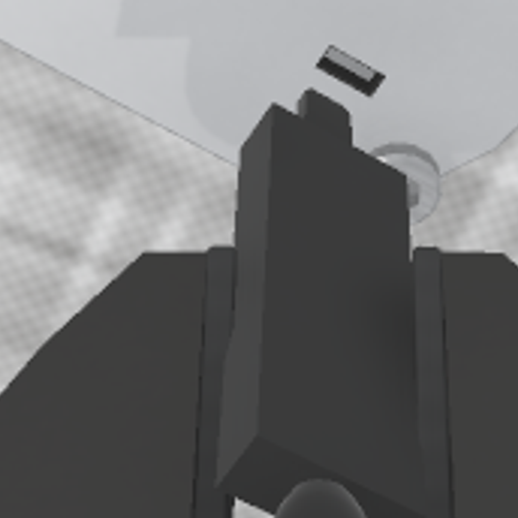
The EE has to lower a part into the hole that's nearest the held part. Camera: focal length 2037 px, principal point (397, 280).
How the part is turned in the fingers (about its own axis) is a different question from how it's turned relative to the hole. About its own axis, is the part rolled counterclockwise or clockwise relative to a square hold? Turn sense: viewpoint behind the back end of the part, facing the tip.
Clockwise

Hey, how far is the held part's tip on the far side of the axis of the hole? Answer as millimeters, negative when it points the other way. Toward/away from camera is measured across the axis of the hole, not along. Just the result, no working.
0.5

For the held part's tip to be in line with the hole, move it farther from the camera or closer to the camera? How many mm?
0.5 mm closer

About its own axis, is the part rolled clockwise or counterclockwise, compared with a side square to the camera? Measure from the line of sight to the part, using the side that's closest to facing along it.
Clockwise

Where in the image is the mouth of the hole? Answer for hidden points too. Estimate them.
(350, 71)

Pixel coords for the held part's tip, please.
(324, 100)

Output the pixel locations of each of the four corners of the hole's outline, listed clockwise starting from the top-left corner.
(331, 48), (382, 77), (369, 94), (319, 65)

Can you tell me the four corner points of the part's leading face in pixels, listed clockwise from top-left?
(311, 87), (343, 105), (337, 113), (305, 96)

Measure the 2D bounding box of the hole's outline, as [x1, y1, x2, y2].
[319, 48, 382, 94]

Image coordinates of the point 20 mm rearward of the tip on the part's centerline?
(323, 263)

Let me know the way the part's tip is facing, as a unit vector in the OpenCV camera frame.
[-0.03, -0.56, 0.83]

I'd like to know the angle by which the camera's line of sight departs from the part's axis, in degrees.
29

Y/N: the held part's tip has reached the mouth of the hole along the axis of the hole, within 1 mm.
No

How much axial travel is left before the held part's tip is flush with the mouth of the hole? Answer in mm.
3.2 mm

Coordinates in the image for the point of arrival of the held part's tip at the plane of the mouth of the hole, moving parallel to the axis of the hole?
(324, 78)
